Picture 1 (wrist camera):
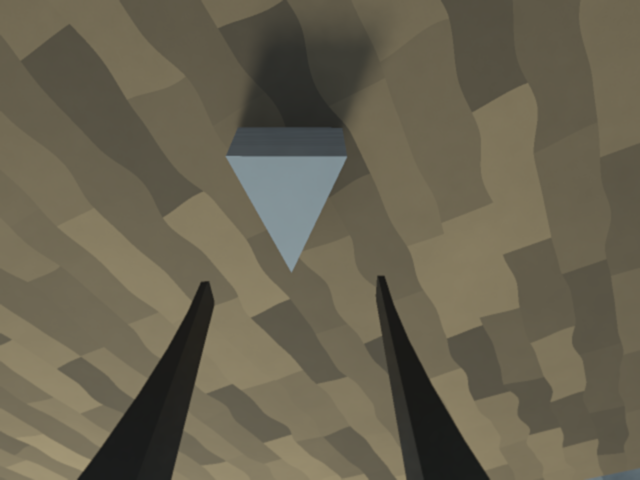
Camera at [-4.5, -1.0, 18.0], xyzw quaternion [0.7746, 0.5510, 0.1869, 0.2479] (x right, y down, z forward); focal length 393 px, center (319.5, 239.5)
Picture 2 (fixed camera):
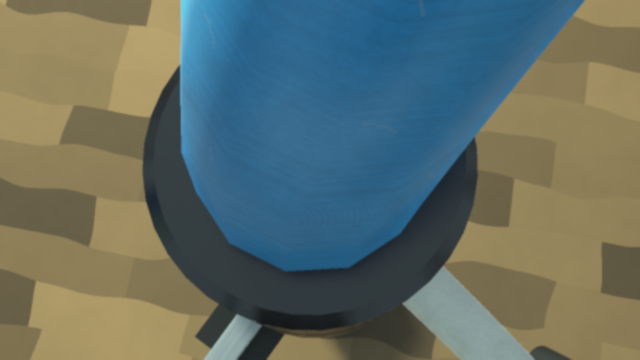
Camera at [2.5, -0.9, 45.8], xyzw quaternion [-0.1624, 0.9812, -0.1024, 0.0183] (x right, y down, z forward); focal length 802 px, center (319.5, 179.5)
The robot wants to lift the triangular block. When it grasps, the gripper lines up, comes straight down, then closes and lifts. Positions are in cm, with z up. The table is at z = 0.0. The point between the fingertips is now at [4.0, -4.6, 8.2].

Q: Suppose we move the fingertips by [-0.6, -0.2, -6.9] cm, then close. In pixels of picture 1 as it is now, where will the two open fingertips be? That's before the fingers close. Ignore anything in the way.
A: [232, 181] and [350, 177]

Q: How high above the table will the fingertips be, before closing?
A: 1.3 cm

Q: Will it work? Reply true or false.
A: true

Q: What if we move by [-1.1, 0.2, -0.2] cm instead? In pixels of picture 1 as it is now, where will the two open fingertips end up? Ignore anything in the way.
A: [203, 263] and [374, 257]

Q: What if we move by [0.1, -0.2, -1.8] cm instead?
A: [218, 260] and [366, 255]
